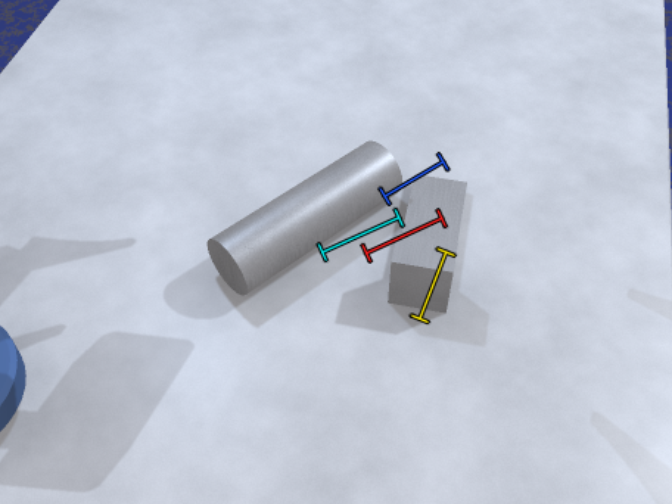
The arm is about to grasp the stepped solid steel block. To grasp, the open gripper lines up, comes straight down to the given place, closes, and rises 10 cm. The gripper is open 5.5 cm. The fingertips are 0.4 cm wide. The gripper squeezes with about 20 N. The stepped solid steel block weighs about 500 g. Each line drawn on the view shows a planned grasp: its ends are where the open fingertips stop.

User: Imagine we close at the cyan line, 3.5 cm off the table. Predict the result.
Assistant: The fingers miss it, and close on air.
